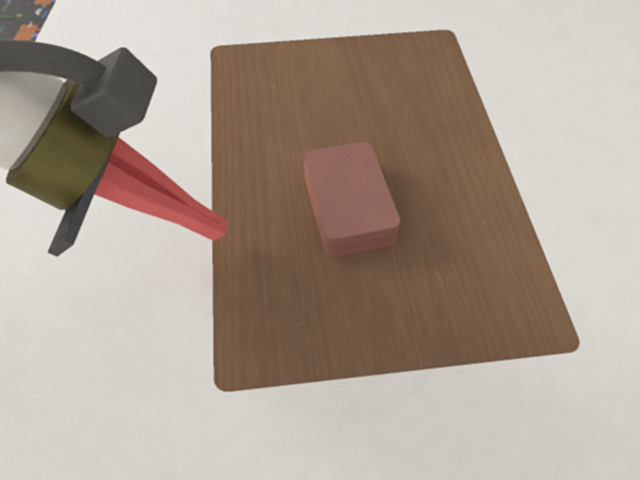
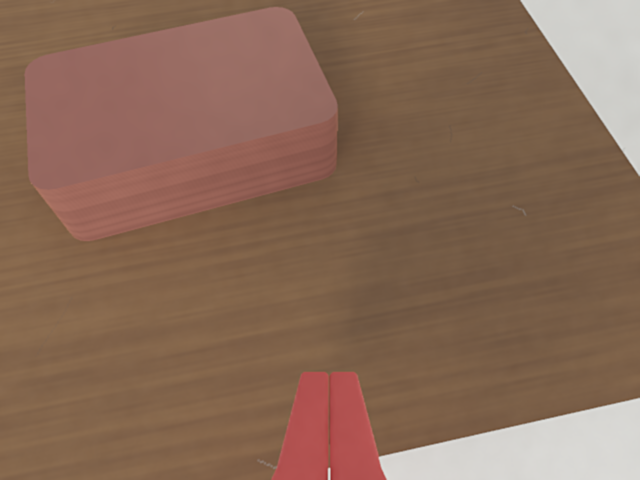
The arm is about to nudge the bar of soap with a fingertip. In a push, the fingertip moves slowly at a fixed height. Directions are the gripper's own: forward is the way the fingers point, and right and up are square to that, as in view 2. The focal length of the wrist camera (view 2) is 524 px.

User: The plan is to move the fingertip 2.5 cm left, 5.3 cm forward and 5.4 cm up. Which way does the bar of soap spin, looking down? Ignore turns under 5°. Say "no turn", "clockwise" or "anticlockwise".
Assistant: anticlockwise
